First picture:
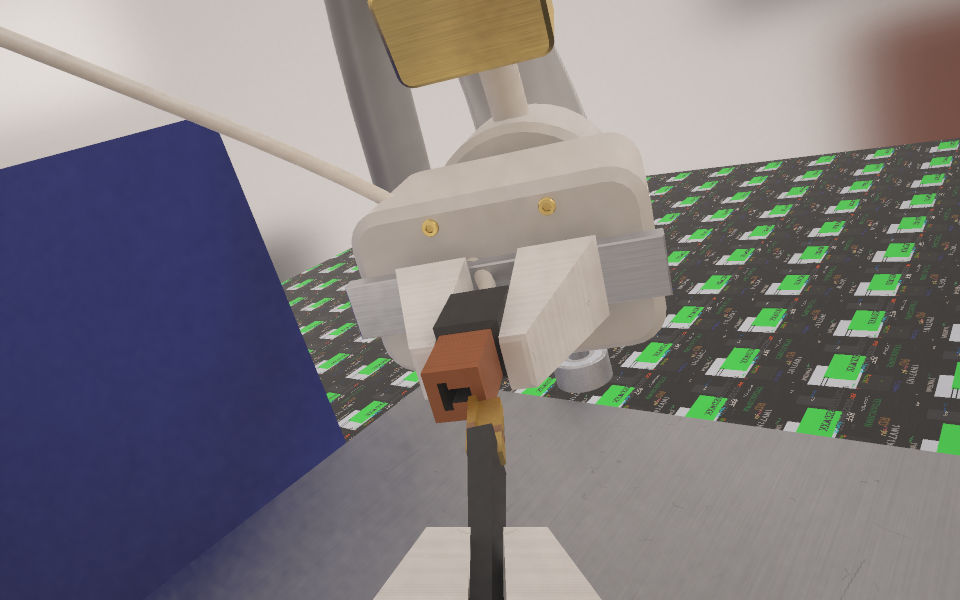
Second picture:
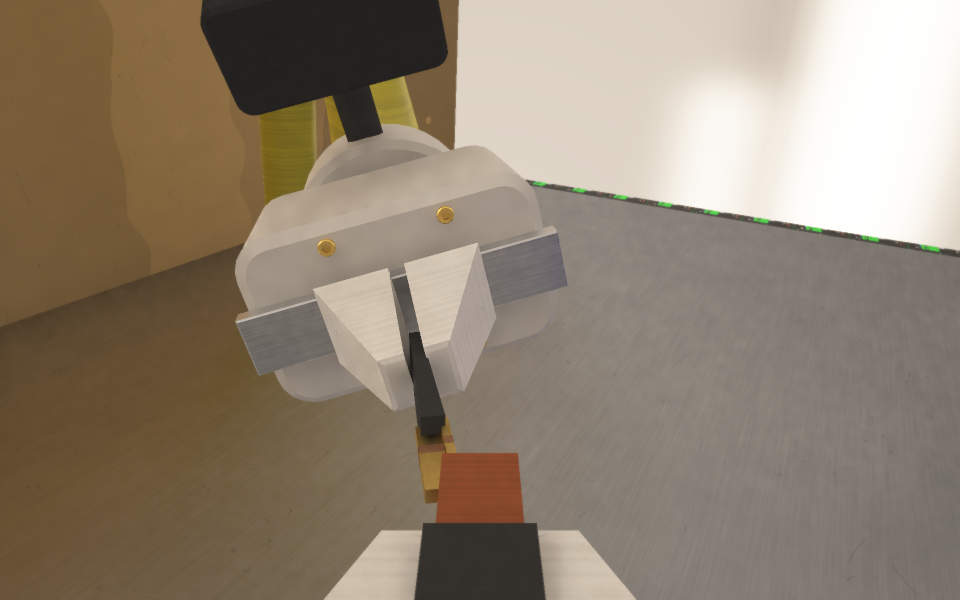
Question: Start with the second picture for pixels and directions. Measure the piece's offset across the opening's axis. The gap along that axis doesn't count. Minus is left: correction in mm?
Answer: 5.8 mm

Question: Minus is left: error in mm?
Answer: -5.8 mm

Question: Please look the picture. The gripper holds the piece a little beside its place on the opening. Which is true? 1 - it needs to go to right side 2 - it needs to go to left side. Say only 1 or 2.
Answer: 1

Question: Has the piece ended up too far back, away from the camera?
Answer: Yes

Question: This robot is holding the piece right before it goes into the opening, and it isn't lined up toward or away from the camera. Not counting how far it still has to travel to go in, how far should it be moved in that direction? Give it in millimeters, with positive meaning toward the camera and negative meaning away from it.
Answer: +2.9 mm

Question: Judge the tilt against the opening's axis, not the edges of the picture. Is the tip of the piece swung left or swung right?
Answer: It's swung right.
